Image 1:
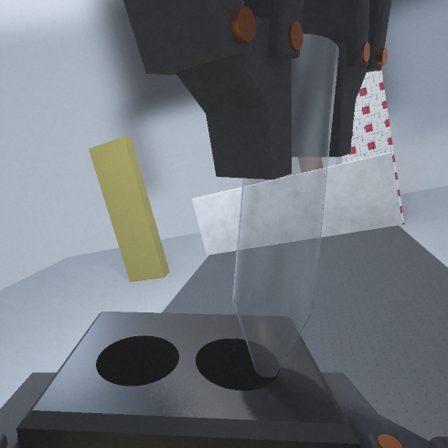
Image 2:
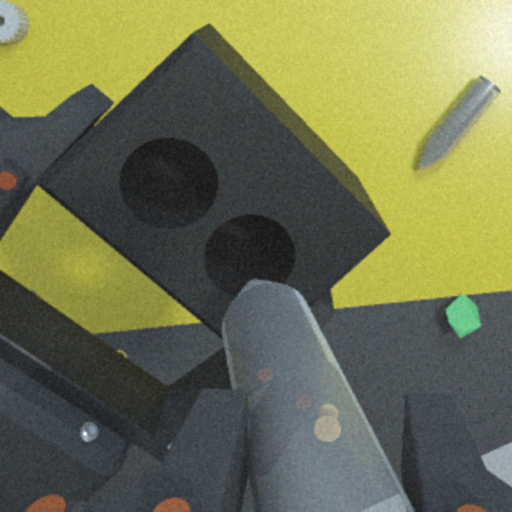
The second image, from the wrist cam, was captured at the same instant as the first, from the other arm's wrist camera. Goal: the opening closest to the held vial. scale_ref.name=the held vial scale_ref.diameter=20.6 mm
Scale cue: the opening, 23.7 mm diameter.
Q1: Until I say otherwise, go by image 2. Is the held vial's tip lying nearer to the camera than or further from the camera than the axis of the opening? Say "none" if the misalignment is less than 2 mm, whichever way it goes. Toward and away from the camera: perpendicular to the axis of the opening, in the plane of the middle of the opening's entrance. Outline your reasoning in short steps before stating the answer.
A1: Image 2: tip at (254, 288), opening at (250, 257)
Image 1: tip at (265, 372), opening at (236, 361)
Let g be the gap along the axis, d the offset away from image 2's camera, and s the offset to the right in image 2
s ≈ 1.2 mm
In image 2 it looks 8.1 mm out along the axis: 0.45 g + 0.89 d - 0.01 s = 8.1
In image 1 it looks -2.0 mm out along the axis: 0.83 g - 0.34 d + 0.45 s = -2.0
Solving: g = 0.6 mm, d = 8.8 mm
Answer: further
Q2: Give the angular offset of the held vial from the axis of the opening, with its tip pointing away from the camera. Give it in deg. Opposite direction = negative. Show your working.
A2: Tip at (254, 288)
50 mm back along its center line: (298, 415)
If it were straight, that would be at (255, 435)
The difference has a component of 13.7 px nearer to the camera
At about 4.84 px/mm, that's 13.7 / 4.84 = 2.8 mm
Its tail end leans asin(2.8 / 50) = 3° that way, so its tip points further from the camera
Answer: 3
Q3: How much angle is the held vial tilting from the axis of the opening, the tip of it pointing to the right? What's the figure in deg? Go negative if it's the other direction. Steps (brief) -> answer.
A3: Tip at (254, 288)
50 mm back along its center line: (298, 415)
If it were straight, that would be at (255, 435)
The difference has a component of 43.4 px to the right
At about 5.72 px/mm, that's 43.4 / 5.72 = 7.6 mm
Its tail end leans asin(7.6 / 50) = 9° that way, so its tip points to the left
Answer: -9
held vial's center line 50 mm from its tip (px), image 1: (282, 184)
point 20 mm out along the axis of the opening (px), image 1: (239, 295)
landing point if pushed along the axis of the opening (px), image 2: (254, 287)
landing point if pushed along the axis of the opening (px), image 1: (265, 374)
